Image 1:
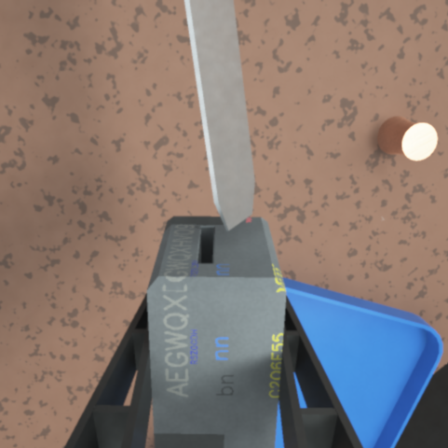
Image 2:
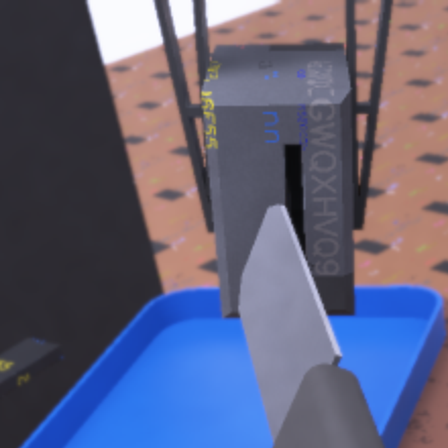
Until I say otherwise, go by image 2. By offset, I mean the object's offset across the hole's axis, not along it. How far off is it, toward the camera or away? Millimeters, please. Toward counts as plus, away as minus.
-6.3 mm
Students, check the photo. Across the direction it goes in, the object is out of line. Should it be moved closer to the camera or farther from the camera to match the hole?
Closer
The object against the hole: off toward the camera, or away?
away
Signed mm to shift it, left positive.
-7.8 mm
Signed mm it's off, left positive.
7.8 mm
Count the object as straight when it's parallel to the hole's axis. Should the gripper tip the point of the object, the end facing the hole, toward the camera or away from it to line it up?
Away from it
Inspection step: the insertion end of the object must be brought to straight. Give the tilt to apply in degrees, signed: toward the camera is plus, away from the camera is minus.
-4°
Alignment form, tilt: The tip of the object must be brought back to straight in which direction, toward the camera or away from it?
The tip must be brought back 4° away from the camera.
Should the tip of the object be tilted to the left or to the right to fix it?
The tip should be tilted to the right.
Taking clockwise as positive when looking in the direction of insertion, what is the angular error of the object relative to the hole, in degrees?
25°
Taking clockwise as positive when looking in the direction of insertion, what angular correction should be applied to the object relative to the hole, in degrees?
-25°
